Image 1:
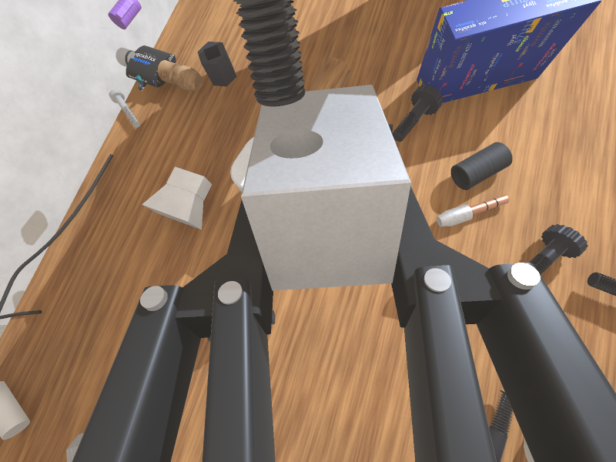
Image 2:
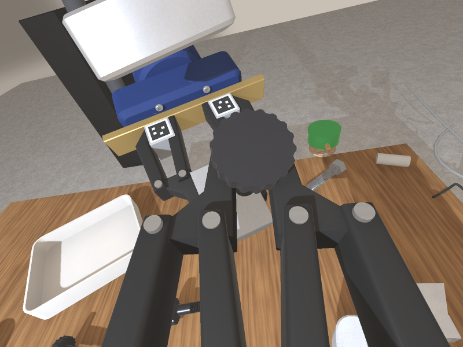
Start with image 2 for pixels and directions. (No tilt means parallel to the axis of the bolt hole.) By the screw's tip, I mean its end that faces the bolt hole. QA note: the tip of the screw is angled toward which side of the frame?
Left

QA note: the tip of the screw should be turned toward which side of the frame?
Right

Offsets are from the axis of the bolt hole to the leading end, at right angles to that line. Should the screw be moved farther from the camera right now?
Yes

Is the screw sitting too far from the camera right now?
No

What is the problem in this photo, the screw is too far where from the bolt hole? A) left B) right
B

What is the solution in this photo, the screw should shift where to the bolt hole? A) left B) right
A

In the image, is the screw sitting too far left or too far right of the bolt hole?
Right

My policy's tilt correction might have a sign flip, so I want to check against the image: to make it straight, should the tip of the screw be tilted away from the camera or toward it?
The tip should be tilted toward the camera.
